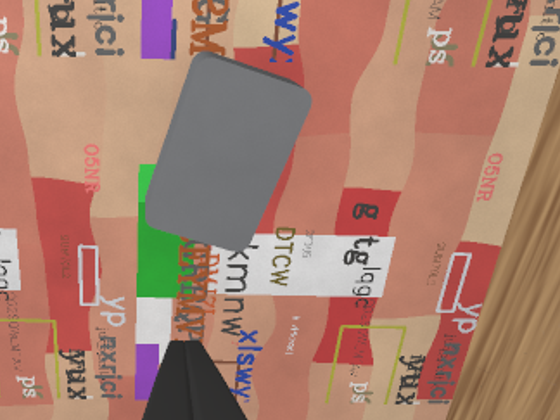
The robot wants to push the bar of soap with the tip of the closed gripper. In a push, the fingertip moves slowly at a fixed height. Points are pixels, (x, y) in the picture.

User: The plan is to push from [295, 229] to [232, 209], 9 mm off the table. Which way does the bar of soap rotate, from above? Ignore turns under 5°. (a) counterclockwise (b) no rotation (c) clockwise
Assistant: c
